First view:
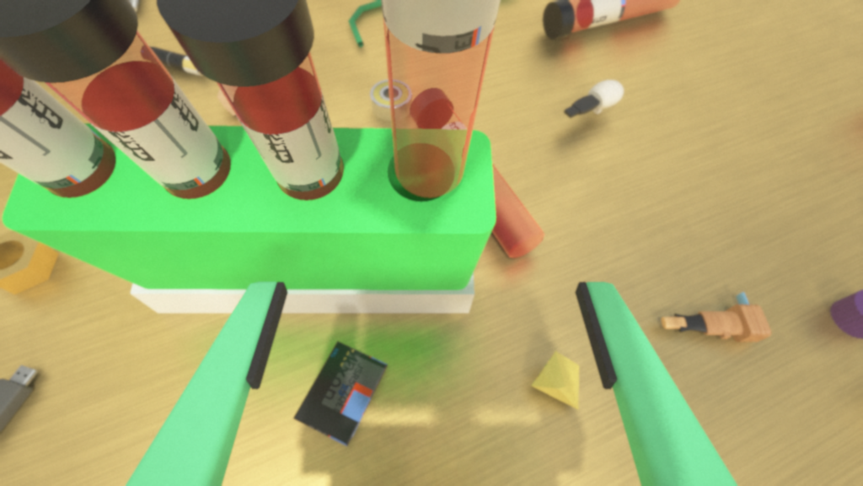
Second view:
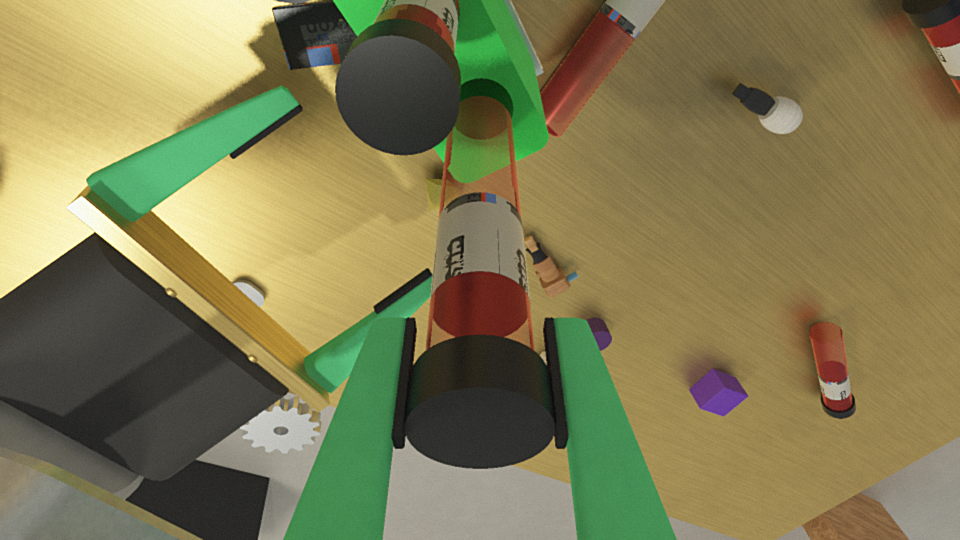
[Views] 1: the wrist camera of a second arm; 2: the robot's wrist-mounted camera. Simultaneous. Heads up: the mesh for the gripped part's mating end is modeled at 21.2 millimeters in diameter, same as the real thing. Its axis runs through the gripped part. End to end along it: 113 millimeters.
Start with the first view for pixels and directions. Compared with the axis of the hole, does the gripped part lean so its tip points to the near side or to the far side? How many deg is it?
0°
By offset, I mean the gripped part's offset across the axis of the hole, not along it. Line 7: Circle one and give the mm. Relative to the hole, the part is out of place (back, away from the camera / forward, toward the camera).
Forward, toward the camera, 1.6 mm
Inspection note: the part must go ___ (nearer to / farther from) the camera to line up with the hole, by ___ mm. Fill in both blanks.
Farther from, 1.6 mm
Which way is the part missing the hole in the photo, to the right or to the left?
It's missing it to the right.
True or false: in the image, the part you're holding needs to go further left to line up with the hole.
True
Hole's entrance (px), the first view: (421, 171)
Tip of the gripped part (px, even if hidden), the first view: (429, 168)
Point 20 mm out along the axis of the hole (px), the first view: (422, 134)
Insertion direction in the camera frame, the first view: [-0.04, 0.36, 0.93]
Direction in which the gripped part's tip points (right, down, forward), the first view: [-0.04, 0.36, 0.93]
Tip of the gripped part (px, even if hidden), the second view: (480, 125)
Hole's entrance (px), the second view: (481, 110)
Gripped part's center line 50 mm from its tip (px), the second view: (480, 213)
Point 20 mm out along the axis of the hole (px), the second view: (481, 138)
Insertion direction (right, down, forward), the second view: [0.00, -0.67, 0.75]
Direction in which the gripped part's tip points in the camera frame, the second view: [0.00, -0.67, 0.75]
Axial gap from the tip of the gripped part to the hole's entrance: 5.1 mm
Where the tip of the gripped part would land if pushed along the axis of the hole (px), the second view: (480, 118)
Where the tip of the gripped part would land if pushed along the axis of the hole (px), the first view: (428, 176)
